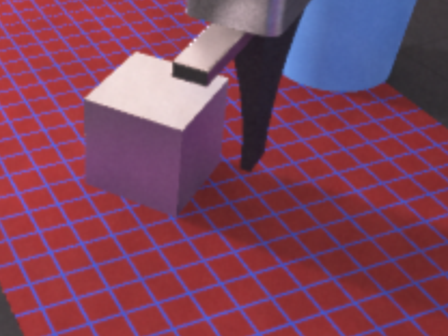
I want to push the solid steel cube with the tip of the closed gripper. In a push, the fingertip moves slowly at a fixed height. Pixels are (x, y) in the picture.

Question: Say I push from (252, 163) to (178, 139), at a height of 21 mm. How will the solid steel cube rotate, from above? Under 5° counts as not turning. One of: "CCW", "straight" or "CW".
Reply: straight
